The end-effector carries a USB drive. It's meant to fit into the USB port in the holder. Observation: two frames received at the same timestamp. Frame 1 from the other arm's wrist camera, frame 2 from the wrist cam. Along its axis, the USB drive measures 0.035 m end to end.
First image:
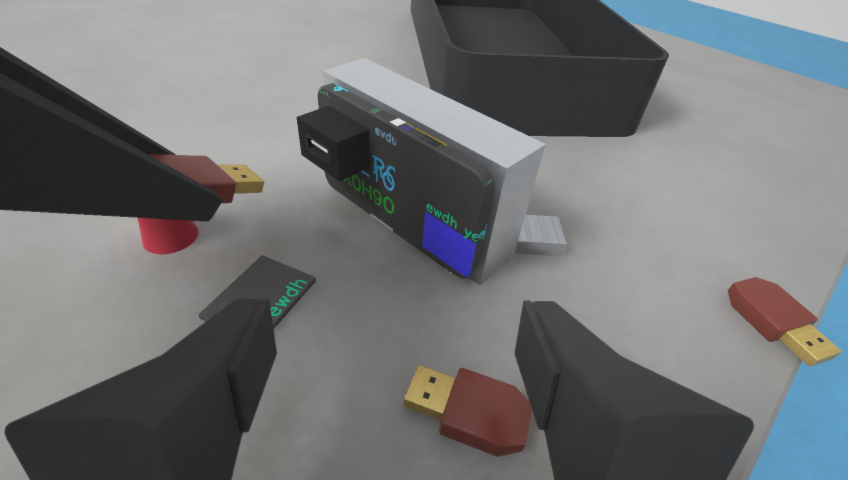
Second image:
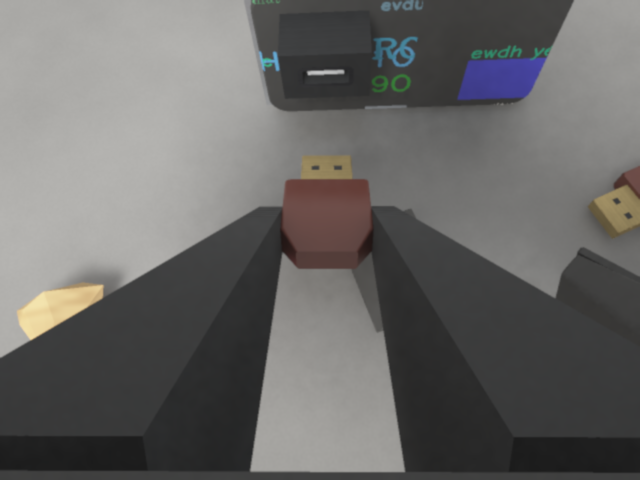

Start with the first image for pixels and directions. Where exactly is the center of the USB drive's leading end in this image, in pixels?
(253, 178)

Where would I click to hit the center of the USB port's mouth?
(317, 149)

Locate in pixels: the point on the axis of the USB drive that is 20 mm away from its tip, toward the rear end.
(194, 179)

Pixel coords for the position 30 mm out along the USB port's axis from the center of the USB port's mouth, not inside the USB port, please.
(243, 180)

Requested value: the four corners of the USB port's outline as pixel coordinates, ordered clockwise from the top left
(307, 136), (327, 150), (328, 162), (308, 148)

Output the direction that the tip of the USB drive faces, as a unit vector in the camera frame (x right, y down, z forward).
[0.59, -0.12, 0.80]

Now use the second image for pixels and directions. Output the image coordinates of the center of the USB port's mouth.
(325, 77)

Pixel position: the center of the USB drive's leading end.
(326, 162)

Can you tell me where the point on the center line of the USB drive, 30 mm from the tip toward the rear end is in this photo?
(326, 243)

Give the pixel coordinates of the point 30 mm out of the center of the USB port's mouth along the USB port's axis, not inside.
(326, 173)

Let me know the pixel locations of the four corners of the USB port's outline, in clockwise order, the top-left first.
(301, 71), (349, 69), (349, 82), (303, 84)

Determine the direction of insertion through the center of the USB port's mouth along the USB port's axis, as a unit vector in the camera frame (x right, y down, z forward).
[0.00, -0.91, 0.42]

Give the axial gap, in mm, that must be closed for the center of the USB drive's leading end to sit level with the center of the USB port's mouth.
26.3 mm

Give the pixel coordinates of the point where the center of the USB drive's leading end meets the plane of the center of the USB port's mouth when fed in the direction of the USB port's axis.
(325, 79)

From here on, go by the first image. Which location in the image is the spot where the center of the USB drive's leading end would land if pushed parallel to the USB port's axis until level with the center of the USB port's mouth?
(318, 151)

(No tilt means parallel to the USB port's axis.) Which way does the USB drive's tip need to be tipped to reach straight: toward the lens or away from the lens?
Toward the lens, by 15°.

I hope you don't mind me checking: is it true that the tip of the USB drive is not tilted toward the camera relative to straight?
Yes

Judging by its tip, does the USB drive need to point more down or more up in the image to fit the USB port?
up

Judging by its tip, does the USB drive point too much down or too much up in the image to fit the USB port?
down
